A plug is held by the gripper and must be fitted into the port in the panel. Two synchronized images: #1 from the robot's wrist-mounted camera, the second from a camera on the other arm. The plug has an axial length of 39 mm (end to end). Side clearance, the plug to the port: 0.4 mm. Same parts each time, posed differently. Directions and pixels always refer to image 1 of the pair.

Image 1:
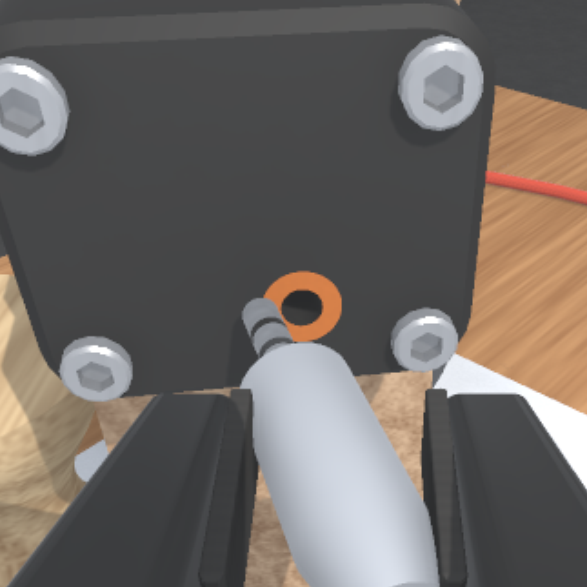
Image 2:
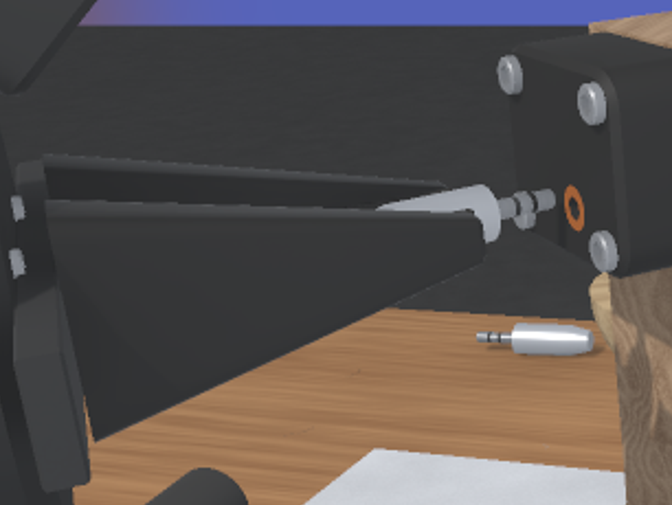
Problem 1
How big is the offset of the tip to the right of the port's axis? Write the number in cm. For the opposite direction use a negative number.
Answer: -0.43

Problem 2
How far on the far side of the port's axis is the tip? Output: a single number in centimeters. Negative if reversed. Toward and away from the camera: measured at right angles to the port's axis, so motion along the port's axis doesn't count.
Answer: -0.16

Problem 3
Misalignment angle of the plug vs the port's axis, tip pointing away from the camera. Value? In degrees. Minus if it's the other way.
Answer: 1

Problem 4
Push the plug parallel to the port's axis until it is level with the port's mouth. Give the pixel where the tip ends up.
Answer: [257, 299]

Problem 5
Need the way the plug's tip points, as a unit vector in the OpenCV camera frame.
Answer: [-0.31, -0.65, 0.69]

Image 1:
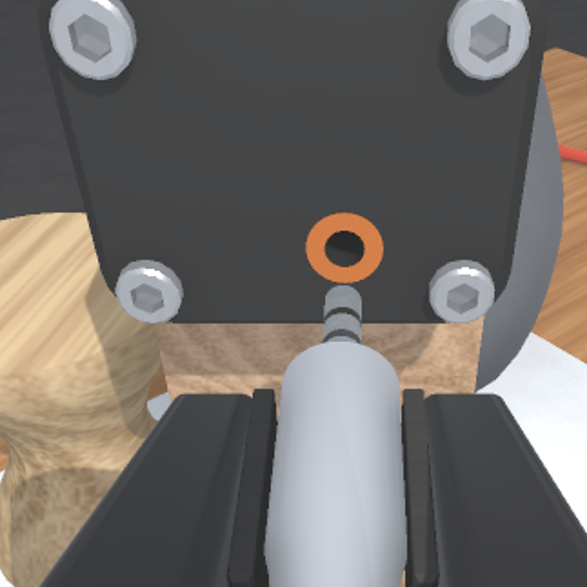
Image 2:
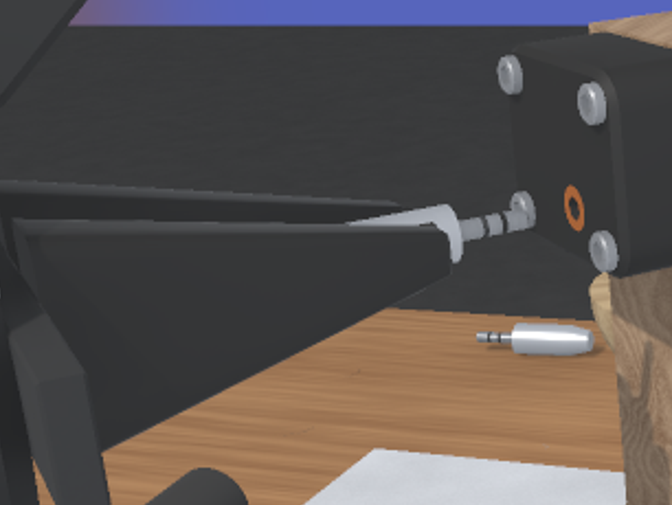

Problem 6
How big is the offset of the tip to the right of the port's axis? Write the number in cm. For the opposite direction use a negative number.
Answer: 0.00

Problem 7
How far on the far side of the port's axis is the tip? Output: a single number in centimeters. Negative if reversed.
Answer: 0.00

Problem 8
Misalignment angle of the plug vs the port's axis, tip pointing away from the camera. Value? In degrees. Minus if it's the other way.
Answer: 0

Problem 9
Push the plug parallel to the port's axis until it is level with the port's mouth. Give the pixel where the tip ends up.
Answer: [344, 249]

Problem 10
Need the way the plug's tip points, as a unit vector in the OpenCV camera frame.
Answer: [0.00, -0.72, 0.69]

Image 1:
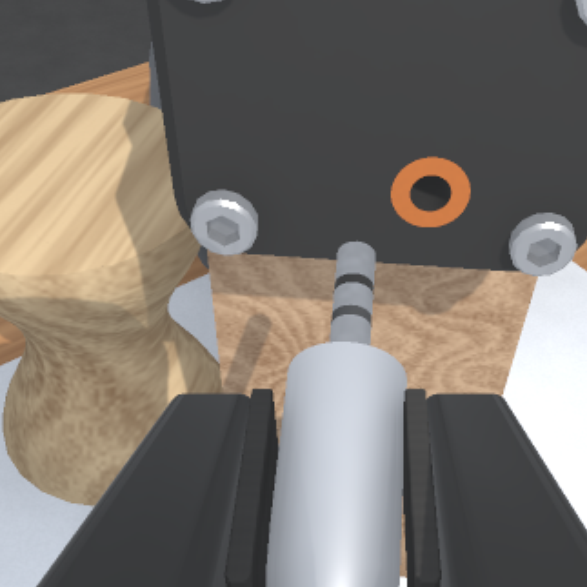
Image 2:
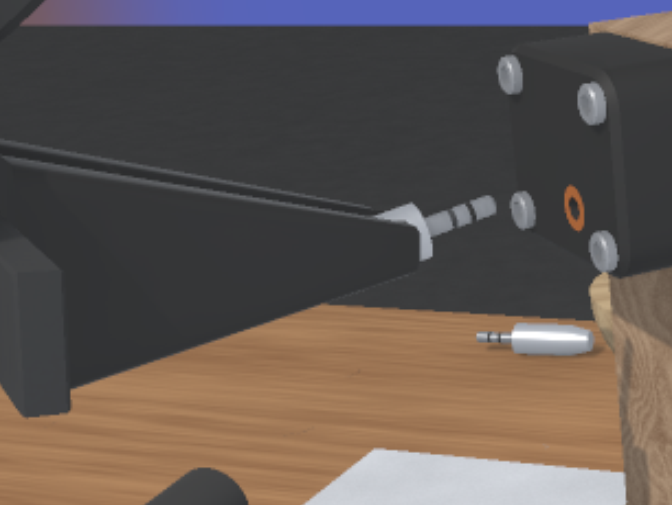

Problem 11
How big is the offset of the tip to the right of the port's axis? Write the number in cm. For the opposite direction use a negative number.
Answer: -0.71

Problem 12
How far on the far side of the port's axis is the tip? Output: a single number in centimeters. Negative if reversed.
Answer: -0.23

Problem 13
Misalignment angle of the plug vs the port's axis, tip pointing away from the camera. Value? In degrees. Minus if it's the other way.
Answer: -9

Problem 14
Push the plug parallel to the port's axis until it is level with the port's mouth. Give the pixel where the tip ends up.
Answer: [360, 174]

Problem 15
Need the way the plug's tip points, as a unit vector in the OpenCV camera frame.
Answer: [0.05, -0.89, 0.45]

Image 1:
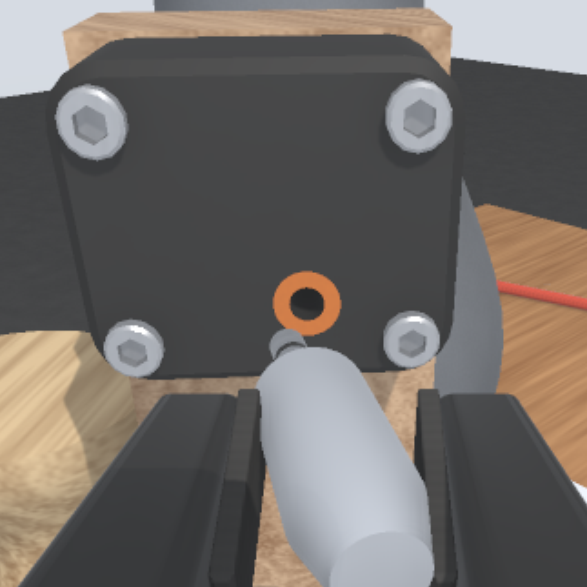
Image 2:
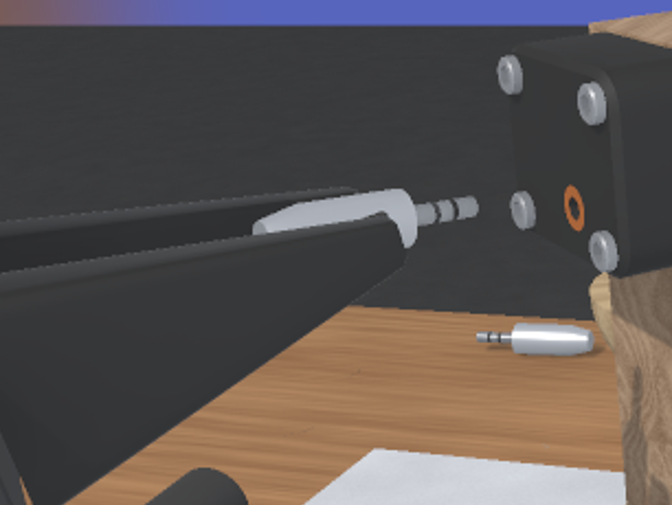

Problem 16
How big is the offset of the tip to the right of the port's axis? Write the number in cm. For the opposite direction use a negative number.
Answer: -0.22

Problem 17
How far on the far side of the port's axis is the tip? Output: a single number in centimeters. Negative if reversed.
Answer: -0.32

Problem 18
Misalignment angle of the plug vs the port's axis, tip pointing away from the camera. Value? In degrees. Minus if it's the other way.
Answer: 5

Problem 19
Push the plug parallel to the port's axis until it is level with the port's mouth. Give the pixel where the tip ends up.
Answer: [288, 278]

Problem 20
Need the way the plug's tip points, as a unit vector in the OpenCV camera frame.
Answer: [-0.22, -0.51, 0.83]
